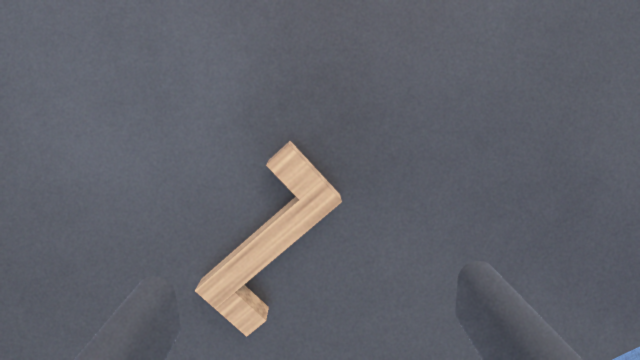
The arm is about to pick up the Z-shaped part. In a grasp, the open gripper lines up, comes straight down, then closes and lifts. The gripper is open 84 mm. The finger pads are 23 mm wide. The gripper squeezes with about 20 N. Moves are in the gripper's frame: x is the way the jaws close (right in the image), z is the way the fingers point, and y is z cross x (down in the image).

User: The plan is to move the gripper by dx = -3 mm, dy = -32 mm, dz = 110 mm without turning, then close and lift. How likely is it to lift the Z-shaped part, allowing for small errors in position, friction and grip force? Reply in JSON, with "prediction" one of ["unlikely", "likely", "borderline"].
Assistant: {"prediction": "unlikely"}
